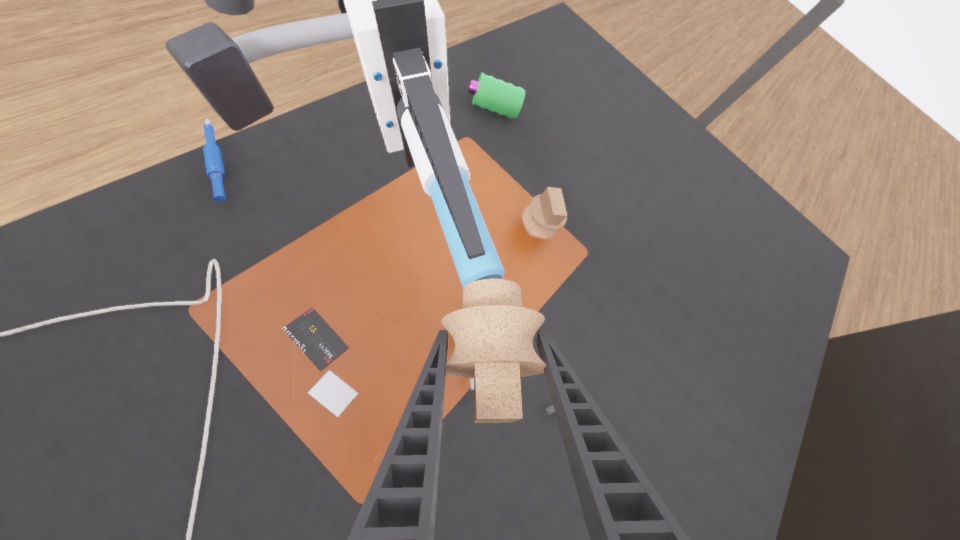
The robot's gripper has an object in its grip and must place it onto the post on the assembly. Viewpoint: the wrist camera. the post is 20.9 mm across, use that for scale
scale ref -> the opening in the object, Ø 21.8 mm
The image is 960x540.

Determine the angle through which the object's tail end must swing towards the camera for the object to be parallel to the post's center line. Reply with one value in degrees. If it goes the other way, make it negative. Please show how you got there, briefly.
If it were straight, the object would be seen about 72° from end-on
It's seen about 68° from end-on
Its tail end leans 72 - 68 = 4° nearer to the camera, so its leading end points further from the camera
Final answer: -4

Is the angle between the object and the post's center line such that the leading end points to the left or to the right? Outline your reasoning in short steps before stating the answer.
Leading end at (491, 289)
50 mm back along its center line: (495, 409)
If it were straight, that would be at (534, 402)
The difference has a component of 39.0 px to the left
At about 2.55 px/mm, that's 39.0 / 2.55 = 15.3 mm
Its tail end leans asin(15.3 / 50) = 18° that way, so its leading end points to the right
Final answer: right

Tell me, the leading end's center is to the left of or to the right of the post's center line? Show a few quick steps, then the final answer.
Leading end at (491, 289), post at (485, 283)
Gap along the axis ≈ 6.4 mm
Pushed straight on, it lands at (487, 277)
Its miss has a component of 3.9 px to the right
Scale that way ≈ 2.17 px/mm
Offset = 3.9 / 2.17 = 1.8 mm
Final answer: right

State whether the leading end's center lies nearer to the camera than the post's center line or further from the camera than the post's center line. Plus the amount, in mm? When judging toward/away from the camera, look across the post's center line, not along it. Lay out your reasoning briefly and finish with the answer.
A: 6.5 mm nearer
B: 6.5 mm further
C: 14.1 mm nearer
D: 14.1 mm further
Leading end at (491, 289), post at (485, 283)
Gap along the axis ≈ 6.4 mm
Pushed straight on, it lands at (487, 277)
Its miss has a component of 4.9 px nearer to the camera
Scale that way ≈ 0.75 px/mm
Offset = 4.9 / 0.75 = 6.5 mm
Final answer: A

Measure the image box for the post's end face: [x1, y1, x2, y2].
[468, 274, 501, 291]
